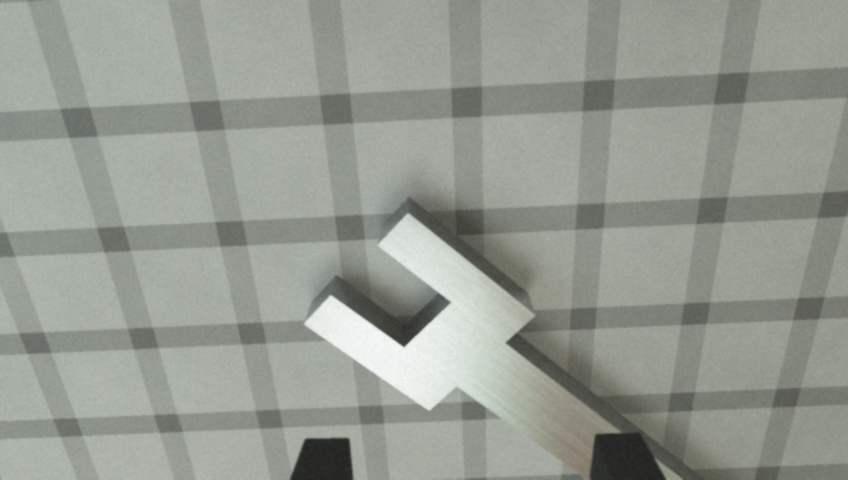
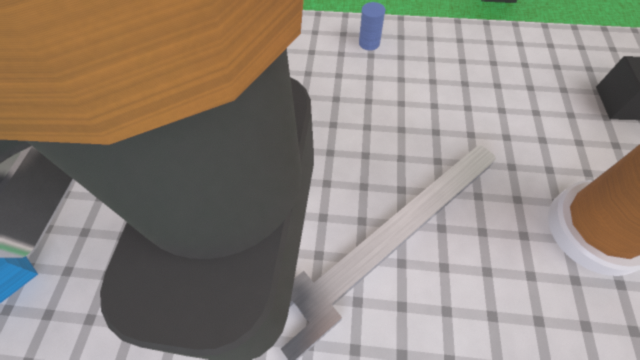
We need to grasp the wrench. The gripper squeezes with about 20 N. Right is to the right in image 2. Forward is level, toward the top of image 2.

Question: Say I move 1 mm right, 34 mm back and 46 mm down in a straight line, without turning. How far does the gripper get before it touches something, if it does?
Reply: All the way
